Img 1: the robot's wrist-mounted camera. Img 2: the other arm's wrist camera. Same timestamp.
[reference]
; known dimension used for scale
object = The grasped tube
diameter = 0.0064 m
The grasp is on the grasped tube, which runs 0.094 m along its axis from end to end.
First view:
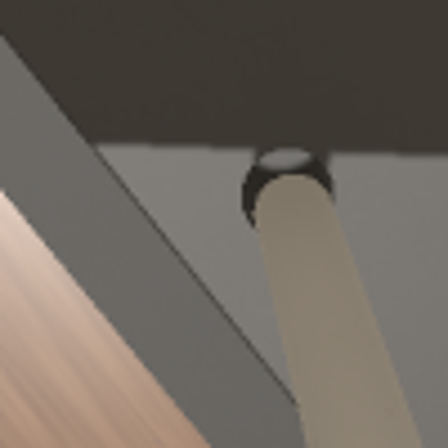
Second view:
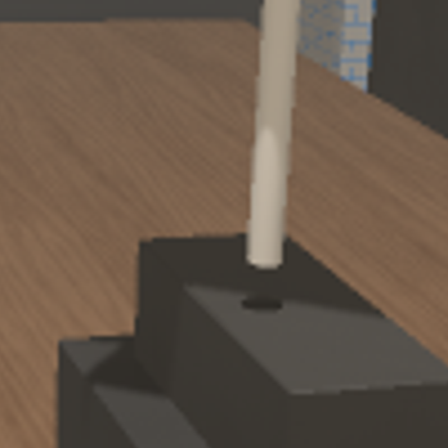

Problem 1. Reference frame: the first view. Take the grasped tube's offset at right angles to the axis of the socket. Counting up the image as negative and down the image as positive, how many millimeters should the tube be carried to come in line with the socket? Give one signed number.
+1 mm

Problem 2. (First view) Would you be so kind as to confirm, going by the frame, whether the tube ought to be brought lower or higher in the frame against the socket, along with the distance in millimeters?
Lower, 1 mm

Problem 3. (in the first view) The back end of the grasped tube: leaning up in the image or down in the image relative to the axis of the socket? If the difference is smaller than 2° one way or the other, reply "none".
none
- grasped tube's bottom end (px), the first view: [293, 212]
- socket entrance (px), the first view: [287, 195]
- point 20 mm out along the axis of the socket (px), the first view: [307, 261]
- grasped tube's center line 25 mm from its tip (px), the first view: [321, 305]
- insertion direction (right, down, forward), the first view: [-0.03, -0.38, 0.92]
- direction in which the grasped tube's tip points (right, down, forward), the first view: [-0.03, -0.38, 0.92]
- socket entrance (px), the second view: [261, 304]
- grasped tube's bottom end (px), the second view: [264, 261]
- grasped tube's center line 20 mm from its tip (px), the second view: [271, 155]
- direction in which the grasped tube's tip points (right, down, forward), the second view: [-0.08, 0.91, 0.41]
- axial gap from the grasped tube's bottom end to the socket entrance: 8 mm
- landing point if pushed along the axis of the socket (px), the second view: [262, 303]
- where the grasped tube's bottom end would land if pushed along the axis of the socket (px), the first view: [285, 187]

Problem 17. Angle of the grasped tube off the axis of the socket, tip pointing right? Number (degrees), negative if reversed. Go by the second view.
0
